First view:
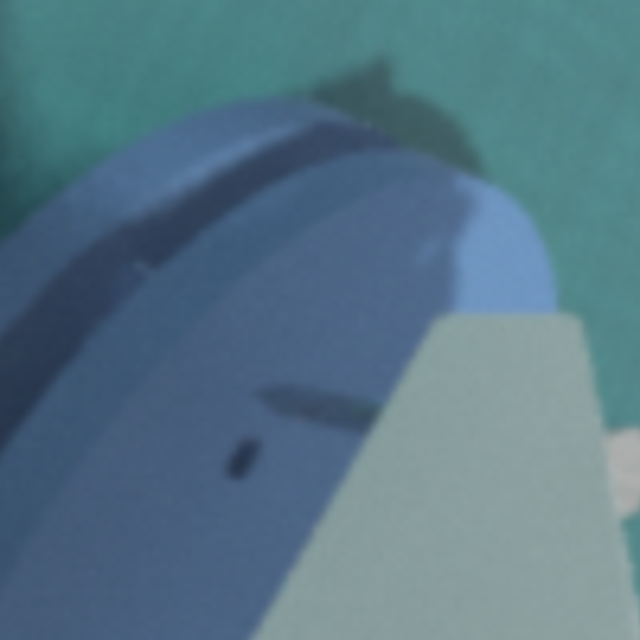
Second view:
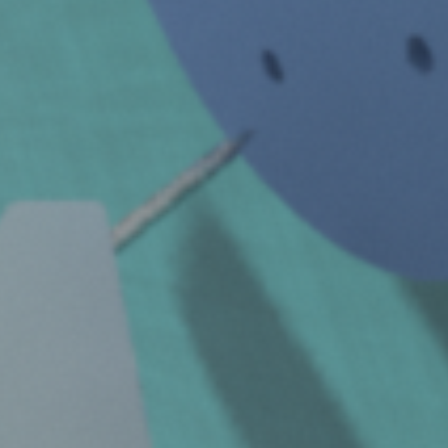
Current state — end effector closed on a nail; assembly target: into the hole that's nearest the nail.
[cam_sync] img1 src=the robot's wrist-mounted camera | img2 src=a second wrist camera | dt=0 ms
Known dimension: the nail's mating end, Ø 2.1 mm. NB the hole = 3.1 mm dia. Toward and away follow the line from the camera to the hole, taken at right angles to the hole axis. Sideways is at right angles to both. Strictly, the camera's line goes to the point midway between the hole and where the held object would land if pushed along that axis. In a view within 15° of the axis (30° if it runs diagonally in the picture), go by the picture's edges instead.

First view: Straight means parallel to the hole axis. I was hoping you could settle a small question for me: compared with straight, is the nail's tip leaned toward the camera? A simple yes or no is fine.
No
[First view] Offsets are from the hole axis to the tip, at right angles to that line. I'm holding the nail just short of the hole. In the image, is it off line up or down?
up
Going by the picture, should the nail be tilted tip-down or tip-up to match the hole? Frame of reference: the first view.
tip-up
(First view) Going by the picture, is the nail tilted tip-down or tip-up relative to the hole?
tip-down
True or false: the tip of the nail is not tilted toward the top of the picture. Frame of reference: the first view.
True
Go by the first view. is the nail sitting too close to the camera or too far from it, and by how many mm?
too close to the camera, 5.9 mm
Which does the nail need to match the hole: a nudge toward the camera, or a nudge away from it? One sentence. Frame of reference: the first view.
It needs a nudge away from the camera.
